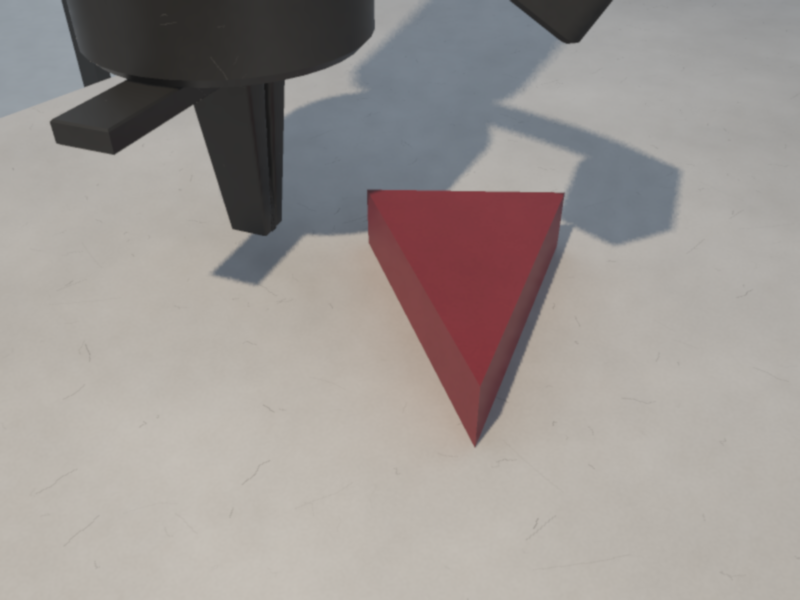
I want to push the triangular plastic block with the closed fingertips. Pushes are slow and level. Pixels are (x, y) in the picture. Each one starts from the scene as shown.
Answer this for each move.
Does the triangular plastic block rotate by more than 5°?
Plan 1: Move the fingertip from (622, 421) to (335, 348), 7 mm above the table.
Yes
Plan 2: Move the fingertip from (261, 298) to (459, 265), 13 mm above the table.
No
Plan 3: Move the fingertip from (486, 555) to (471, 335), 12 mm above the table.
No
